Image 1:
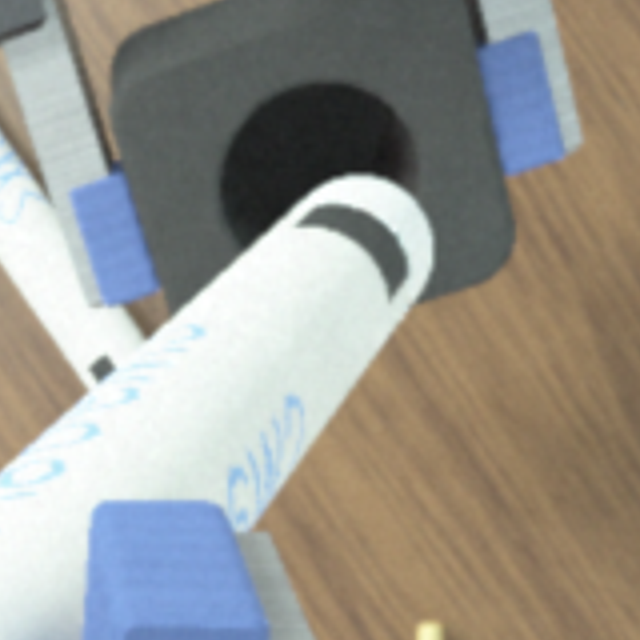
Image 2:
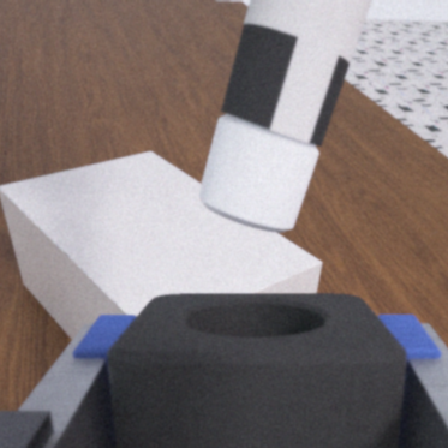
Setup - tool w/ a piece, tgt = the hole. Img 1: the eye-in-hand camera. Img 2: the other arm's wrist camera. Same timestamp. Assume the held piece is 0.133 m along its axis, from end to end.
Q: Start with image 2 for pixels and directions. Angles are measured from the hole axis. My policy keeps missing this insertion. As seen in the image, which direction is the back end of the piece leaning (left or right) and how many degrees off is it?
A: Right, 17.8 degrees
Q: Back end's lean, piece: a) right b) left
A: a
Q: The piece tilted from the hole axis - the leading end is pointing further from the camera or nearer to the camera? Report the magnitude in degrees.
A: 6.0 deg further
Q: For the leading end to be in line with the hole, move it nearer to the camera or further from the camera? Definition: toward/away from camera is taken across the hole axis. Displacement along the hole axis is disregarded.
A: nearer
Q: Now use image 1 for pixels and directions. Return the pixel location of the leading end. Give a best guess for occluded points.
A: (360, 249)
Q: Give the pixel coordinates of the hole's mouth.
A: (319, 184)
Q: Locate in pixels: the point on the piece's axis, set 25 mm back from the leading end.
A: (305, 310)
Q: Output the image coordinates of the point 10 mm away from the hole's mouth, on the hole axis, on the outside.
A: (329, 203)
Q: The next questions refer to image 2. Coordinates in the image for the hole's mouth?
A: (254, 315)
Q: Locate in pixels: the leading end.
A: (244, 216)
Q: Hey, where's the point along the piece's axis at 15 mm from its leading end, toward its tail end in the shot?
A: (275, 116)
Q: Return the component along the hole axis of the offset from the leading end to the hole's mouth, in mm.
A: 14.8
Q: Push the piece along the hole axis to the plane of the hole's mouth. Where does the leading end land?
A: (245, 308)
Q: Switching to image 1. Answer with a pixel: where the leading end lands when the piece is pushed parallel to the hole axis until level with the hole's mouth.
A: (343, 218)
